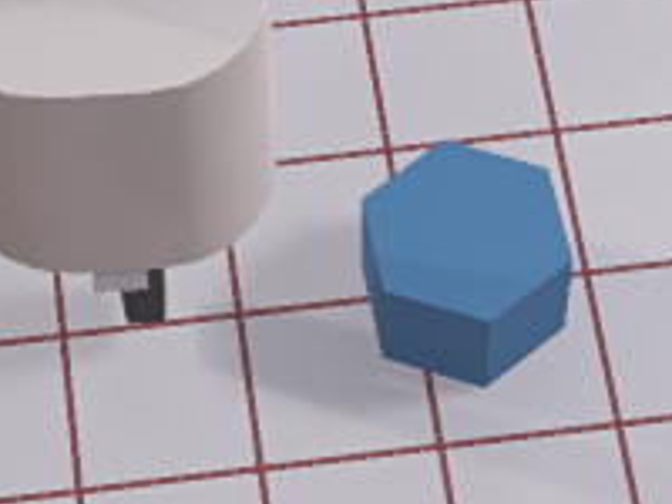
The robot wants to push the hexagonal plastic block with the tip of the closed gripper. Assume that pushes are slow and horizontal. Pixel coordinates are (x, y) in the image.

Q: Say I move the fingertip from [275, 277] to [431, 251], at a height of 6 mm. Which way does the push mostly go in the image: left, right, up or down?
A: right

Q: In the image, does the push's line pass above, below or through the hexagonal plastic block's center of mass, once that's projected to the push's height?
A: Above it

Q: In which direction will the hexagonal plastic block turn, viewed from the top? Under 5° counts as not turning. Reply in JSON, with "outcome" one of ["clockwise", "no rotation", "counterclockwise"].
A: {"outcome": "clockwise"}
